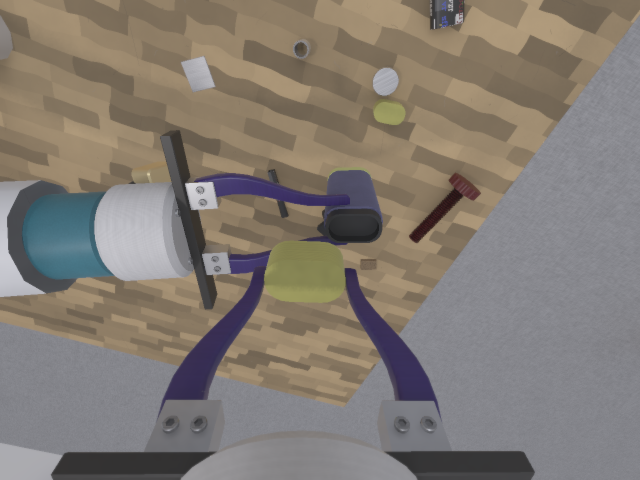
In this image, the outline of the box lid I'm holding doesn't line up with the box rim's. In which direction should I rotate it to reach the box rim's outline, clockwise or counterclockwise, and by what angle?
Counterclockwise, 4°.

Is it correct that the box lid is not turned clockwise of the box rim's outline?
No

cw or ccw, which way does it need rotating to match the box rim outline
ccw

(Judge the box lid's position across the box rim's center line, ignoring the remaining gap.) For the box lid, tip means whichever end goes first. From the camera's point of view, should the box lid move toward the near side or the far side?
Toward the near side.

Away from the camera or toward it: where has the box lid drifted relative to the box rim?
Away from it

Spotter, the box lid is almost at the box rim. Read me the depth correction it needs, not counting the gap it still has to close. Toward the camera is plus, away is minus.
+6 mm

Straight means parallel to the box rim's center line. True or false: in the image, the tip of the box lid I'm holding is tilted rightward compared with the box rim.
False

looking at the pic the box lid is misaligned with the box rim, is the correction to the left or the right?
to the right

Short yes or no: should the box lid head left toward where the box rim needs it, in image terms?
No
